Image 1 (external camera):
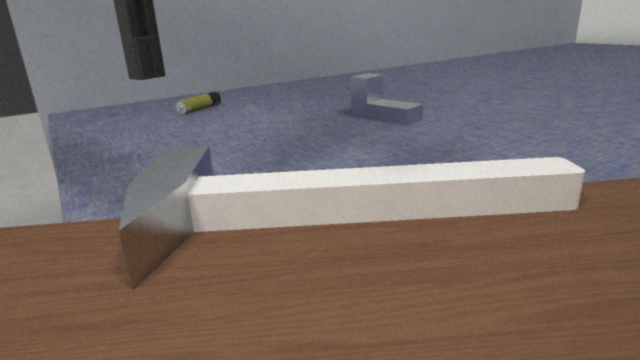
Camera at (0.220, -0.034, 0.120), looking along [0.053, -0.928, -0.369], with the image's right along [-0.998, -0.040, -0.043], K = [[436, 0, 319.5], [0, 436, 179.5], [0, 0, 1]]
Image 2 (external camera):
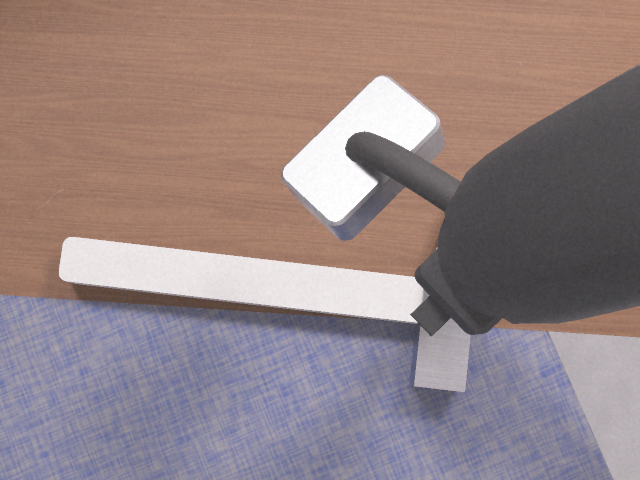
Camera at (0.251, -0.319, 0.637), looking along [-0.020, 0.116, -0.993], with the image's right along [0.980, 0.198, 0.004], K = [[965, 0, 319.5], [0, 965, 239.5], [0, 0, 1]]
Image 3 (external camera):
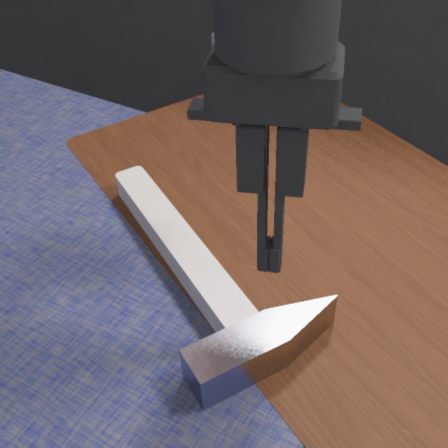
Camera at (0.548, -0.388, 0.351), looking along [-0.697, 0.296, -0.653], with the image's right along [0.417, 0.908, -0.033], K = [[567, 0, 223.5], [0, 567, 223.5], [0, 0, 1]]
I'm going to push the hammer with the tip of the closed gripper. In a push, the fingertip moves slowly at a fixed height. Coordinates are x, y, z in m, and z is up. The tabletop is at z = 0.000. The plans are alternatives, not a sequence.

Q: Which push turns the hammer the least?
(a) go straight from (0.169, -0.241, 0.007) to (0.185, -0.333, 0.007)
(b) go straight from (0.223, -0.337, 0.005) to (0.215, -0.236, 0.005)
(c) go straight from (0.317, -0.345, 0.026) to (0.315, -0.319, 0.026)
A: (c)

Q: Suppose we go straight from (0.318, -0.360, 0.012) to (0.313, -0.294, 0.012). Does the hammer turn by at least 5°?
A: No

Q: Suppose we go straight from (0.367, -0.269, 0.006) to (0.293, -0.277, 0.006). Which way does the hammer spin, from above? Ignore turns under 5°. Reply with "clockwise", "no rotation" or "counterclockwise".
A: no rotation
